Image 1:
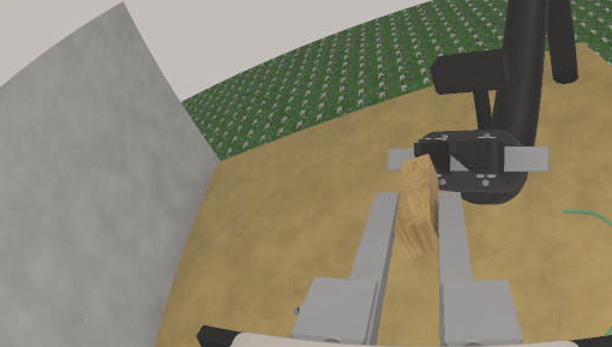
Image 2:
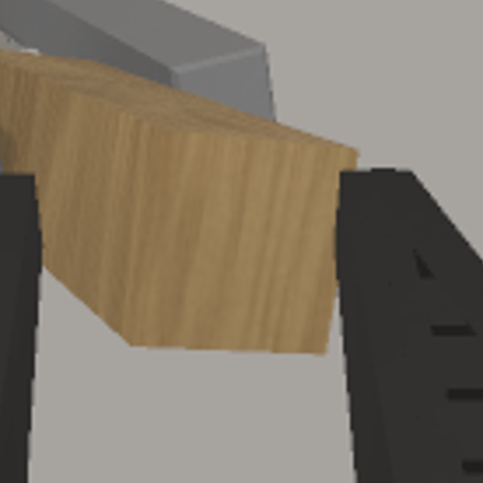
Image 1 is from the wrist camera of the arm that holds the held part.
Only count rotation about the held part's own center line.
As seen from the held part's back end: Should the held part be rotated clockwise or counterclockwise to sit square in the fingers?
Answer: Clockwise
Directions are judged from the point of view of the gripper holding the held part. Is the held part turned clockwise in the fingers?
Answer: No
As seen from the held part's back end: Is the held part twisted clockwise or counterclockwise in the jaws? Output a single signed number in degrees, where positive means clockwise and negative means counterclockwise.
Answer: -20
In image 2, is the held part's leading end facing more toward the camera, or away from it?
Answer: Toward
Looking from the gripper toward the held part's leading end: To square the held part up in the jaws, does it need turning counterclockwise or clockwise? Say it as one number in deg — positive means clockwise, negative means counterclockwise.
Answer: 20
